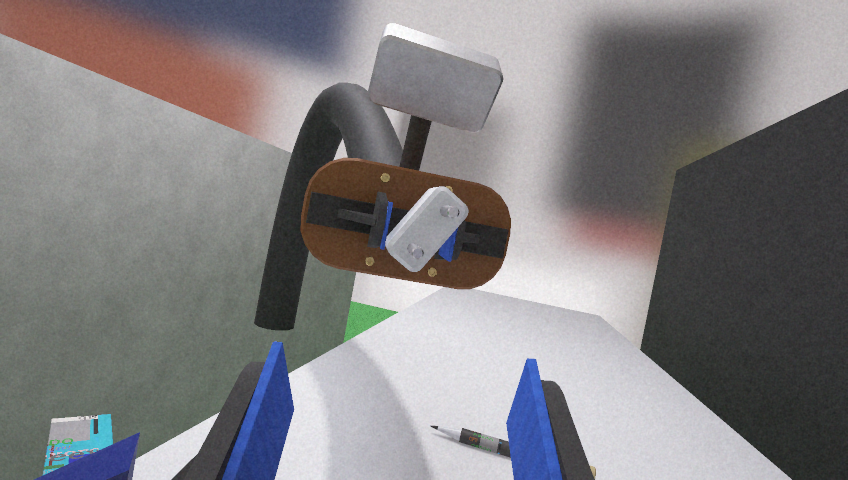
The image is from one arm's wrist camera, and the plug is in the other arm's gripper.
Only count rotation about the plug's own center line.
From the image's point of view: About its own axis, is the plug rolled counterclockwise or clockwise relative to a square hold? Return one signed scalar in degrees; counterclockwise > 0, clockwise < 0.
-31
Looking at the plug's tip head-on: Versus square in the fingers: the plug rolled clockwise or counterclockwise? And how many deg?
clockwise, 31 deg
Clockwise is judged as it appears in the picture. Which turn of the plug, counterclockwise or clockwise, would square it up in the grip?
counterclockwise
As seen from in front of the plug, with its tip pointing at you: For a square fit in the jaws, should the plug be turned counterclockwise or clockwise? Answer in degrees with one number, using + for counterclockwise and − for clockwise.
31
